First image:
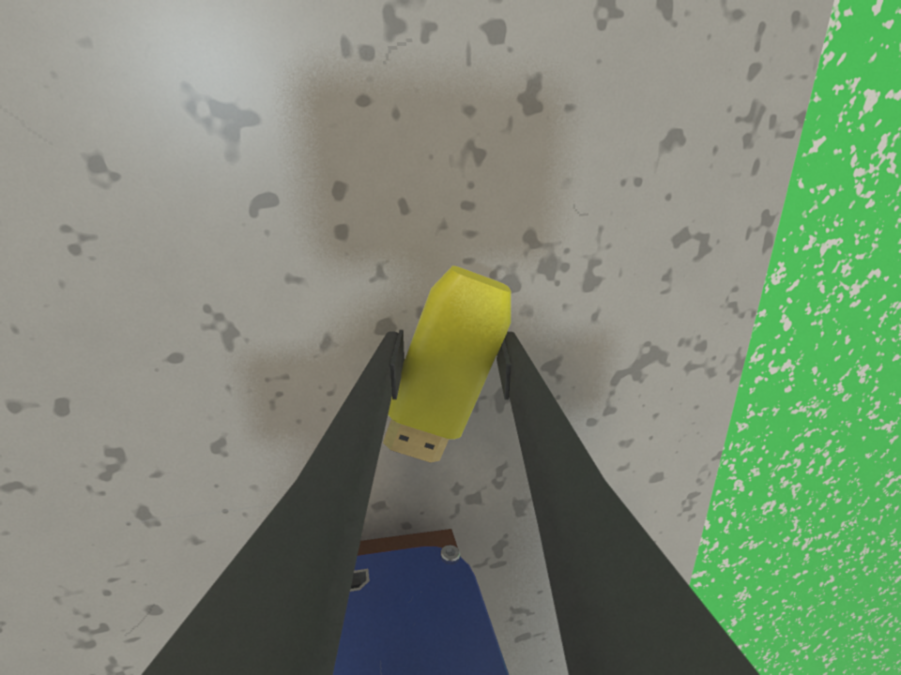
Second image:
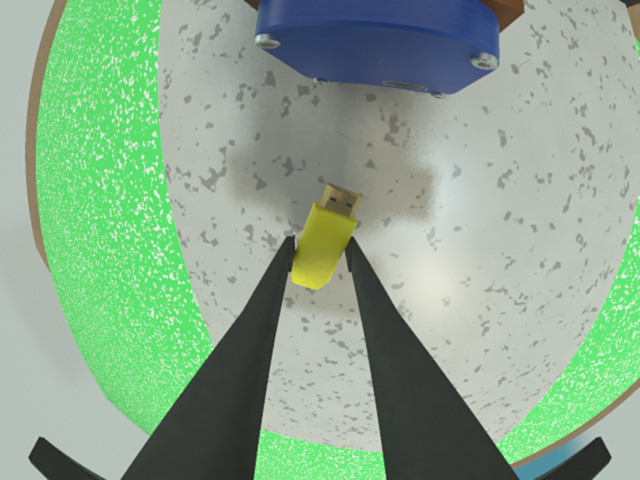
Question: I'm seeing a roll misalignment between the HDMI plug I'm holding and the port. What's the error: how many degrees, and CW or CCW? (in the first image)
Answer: 14° CW

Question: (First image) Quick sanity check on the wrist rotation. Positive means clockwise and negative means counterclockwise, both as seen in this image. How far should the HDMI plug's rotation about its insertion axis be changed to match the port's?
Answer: -14°

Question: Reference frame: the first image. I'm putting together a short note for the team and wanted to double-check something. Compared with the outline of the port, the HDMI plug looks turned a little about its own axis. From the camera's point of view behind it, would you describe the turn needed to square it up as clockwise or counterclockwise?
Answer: Counterclockwise

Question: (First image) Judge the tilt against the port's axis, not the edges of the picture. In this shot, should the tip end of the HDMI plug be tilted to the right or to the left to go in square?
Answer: It should be tilted to the right.

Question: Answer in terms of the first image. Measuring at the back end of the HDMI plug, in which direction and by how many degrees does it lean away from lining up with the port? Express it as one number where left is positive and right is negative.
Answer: -16°

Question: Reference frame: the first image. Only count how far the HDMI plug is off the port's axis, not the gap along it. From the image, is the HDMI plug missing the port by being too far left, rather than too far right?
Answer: No

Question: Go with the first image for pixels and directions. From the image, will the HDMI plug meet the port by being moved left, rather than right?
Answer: Yes
